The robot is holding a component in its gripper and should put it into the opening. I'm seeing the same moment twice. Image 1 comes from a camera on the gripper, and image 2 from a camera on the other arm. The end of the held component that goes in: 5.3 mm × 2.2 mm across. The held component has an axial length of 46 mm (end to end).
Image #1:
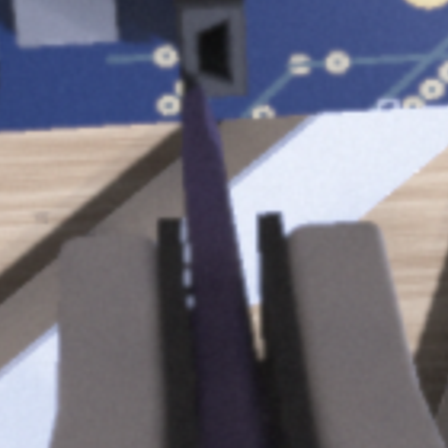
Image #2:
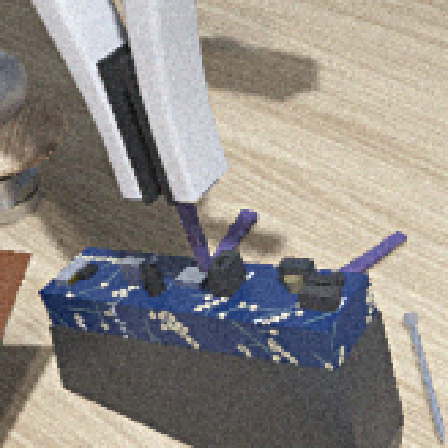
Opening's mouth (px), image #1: [213, 52]
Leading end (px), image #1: [197, 111]
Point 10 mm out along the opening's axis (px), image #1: [220, 119]
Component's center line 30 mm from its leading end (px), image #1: [227, 352]
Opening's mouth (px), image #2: [221, 259]
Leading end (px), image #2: [206, 268]
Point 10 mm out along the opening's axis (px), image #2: [211, 225]
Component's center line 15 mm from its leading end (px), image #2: [189, 217]
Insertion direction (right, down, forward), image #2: [0.24, 0.80, 0.54]
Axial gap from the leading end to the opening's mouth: 0.5 mm
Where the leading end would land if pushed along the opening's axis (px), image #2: [206, 269]
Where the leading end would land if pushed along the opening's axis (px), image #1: [197, 107]
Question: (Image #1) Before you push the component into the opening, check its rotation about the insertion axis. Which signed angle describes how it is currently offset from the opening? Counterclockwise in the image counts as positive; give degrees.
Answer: +15°
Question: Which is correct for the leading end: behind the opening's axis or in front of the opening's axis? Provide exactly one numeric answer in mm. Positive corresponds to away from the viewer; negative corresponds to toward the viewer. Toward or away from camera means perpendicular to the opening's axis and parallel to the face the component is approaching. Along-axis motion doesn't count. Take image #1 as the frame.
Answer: +5.0
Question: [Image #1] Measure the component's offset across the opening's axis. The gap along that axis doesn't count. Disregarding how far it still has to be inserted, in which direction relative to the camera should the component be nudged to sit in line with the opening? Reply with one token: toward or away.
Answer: toward
